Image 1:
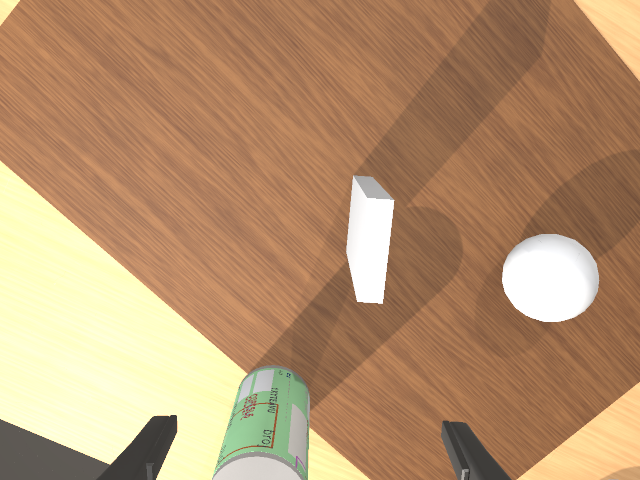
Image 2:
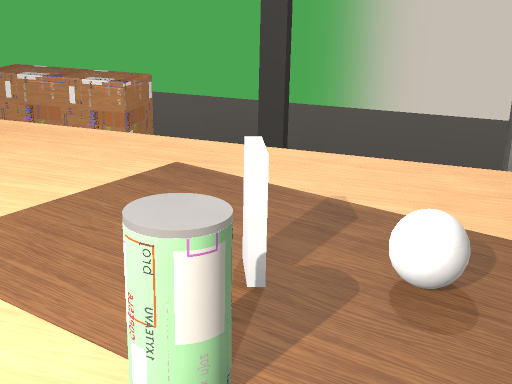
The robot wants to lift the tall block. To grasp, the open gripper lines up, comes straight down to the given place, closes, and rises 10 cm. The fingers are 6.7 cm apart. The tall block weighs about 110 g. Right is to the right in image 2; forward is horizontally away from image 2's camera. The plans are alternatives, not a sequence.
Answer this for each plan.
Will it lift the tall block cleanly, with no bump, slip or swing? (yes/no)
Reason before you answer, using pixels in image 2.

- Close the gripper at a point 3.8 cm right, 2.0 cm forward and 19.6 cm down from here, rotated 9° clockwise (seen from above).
Open fingertips: (219, 167) and (295, 169)
Their height above the table: 9.2 cm
Way in: clear.
The fingers overlap it by 2.5 cm from their tips.
Width at the pads: 1.5 cm
Once gripped, the pads press on it head-on.
Weight: about 110 g
Center of mass: (254, 210), 1.6 cm horizontally from the middle of where it's gripped
The pads can hold that.
Answer: yes

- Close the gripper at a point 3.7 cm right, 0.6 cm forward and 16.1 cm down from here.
Open fingertips: (217, 133) and (296, 132)
Their height above the table: 12.8 cm
Way in: clear.
Between the pads: nothing. They close 1.1 cm short of it.
Answer: no
